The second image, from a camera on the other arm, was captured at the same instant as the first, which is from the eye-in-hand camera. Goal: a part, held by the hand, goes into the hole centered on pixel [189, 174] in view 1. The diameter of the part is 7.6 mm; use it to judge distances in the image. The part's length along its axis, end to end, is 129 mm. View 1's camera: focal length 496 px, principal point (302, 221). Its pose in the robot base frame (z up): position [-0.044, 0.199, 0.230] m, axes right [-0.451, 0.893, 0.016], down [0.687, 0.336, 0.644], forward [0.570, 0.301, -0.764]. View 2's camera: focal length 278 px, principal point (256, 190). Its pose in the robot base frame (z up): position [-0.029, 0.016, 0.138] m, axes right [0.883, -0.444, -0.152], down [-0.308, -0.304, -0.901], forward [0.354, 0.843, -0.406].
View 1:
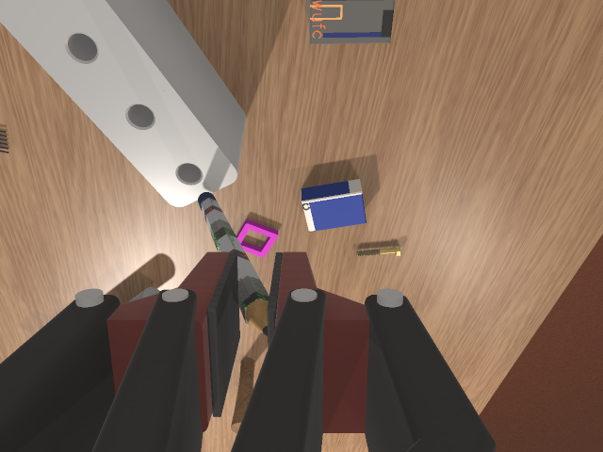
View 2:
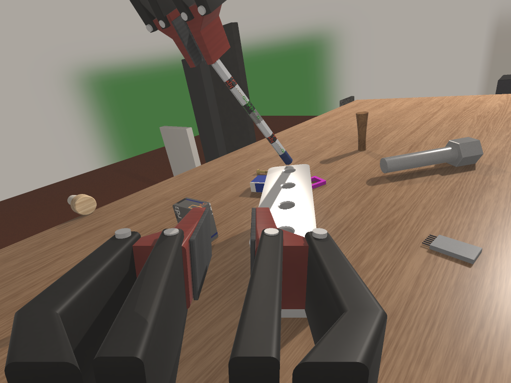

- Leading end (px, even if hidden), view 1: (206, 199)
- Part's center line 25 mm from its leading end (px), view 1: (212, 213)
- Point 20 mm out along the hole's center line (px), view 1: (181, 202)
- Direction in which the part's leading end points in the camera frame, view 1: [-0.28, -0.26, 0.92]
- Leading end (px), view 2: (289, 162)
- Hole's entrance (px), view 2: (289, 170)
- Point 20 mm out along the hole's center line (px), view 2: (286, 148)
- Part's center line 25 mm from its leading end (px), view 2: (274, 142)
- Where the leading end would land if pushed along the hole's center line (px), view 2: (289, 165)
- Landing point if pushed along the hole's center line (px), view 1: (207, 196)
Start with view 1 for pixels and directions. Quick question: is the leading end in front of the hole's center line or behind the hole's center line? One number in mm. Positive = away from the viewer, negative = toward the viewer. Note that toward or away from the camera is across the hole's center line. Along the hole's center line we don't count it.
9.5
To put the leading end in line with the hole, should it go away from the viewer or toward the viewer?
Toward
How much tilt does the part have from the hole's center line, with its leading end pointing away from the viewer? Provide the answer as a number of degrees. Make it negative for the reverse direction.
28
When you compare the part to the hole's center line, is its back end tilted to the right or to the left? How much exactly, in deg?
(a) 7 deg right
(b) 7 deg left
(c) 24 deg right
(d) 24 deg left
a
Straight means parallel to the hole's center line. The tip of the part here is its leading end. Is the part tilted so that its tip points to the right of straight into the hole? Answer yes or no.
no
